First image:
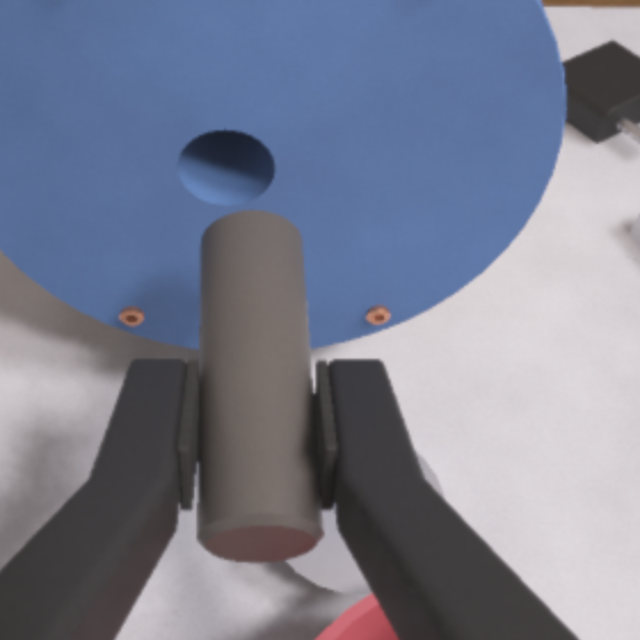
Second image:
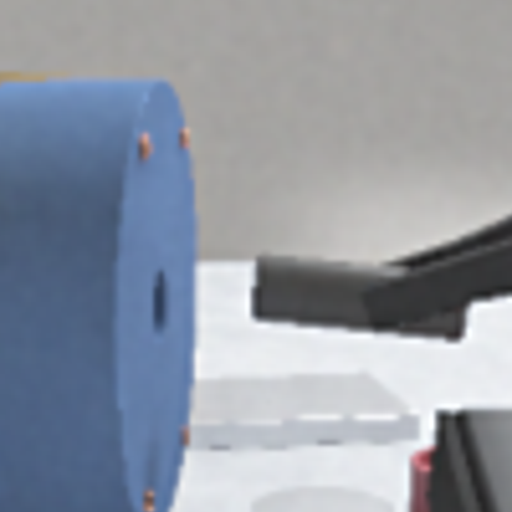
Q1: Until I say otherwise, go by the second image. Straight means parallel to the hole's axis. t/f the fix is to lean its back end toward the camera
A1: true

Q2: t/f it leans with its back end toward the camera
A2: false

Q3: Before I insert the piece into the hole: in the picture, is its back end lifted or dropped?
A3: Dropped

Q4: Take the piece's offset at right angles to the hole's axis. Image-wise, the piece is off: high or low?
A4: High

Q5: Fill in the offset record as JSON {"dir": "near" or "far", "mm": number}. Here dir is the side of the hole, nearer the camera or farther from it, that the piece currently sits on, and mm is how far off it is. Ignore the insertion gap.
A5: {"dir": "far", "mm": 4.1}

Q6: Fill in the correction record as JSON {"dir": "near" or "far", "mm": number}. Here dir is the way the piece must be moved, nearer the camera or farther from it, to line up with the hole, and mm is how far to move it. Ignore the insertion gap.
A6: {"dir": "near", "mm": 4.1}

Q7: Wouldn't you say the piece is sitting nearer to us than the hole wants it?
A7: No
